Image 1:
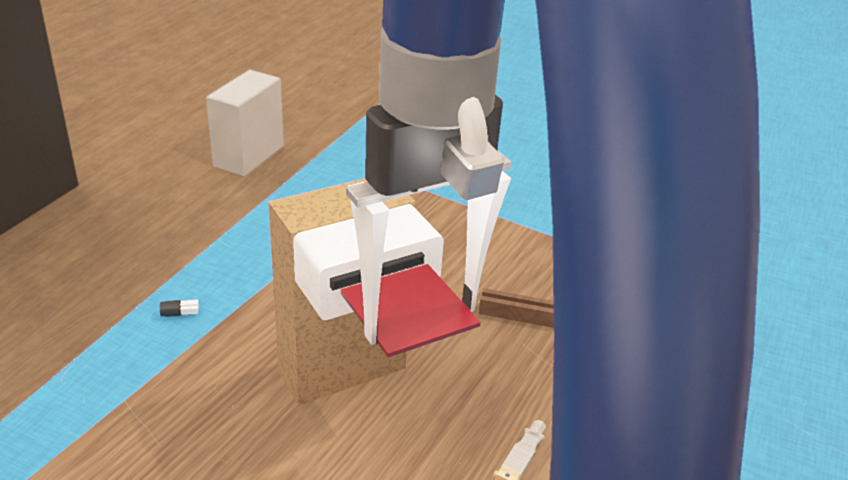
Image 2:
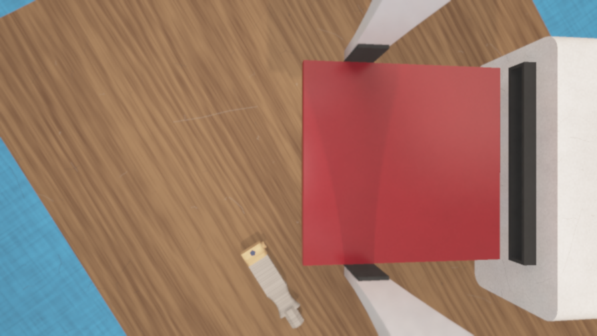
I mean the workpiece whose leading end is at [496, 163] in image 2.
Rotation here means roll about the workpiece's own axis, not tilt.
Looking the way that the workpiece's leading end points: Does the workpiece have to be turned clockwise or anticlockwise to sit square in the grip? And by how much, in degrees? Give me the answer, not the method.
0°
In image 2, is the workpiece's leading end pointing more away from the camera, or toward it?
Away
